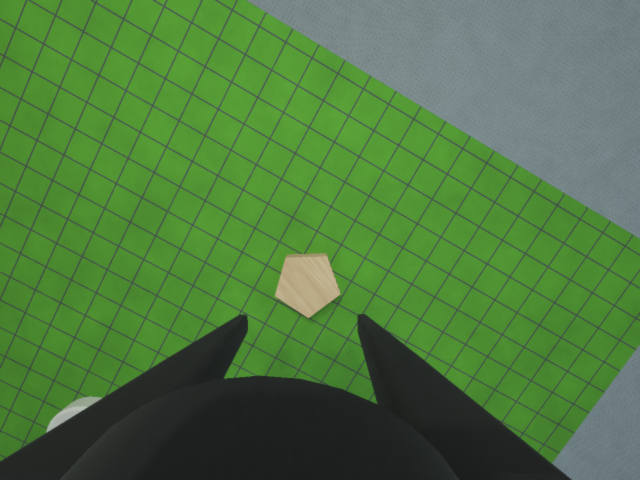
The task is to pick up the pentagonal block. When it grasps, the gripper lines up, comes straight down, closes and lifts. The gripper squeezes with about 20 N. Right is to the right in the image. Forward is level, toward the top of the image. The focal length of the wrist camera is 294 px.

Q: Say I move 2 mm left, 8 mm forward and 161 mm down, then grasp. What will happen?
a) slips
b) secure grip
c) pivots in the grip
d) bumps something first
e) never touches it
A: b

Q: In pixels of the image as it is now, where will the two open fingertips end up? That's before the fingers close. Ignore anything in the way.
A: [281, 256] and [337, 256]

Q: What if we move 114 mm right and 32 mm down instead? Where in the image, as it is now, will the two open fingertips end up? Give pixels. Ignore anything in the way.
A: [428, 303] and [520, 303]

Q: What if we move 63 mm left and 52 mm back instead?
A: [143, 407] and [248, 407]
